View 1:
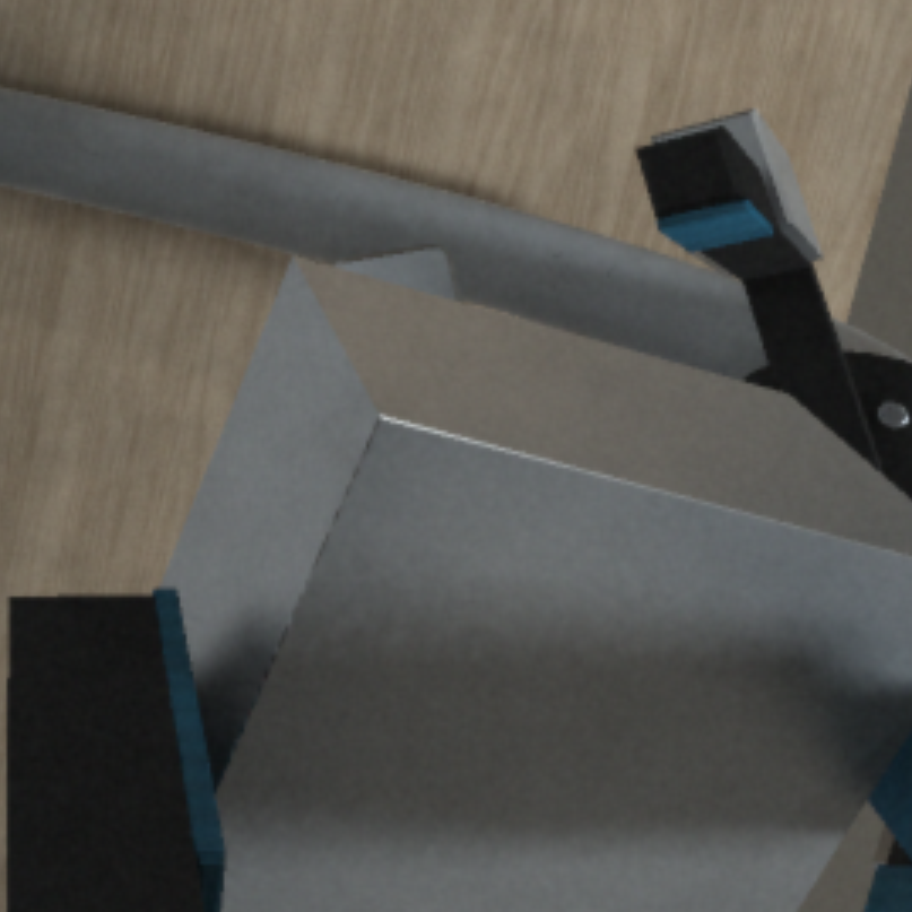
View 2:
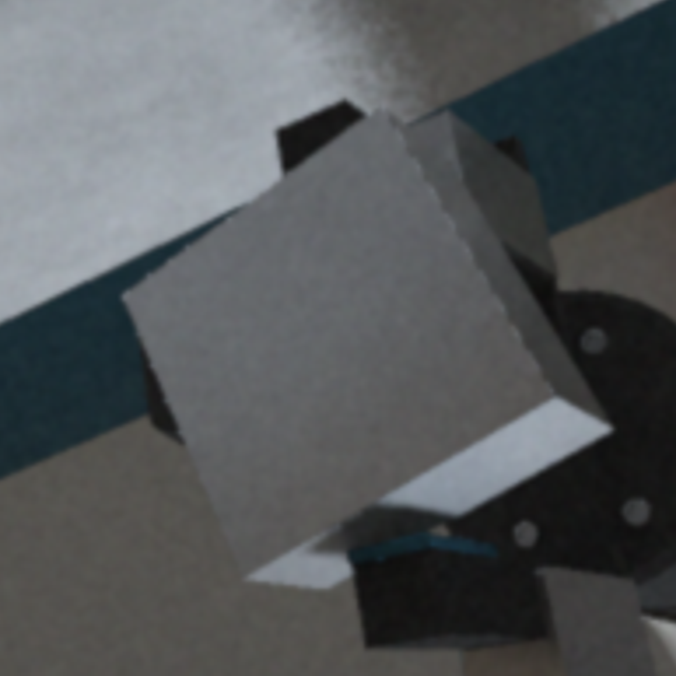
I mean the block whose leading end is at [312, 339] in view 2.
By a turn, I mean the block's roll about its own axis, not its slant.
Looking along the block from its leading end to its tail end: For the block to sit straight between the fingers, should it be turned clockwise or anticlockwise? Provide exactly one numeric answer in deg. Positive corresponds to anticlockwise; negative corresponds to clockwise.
-16.6
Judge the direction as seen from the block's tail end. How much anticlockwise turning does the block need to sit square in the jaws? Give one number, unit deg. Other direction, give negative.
16.6
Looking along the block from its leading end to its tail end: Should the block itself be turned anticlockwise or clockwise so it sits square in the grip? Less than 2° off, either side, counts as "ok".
Clockwise
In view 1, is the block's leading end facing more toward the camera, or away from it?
Away
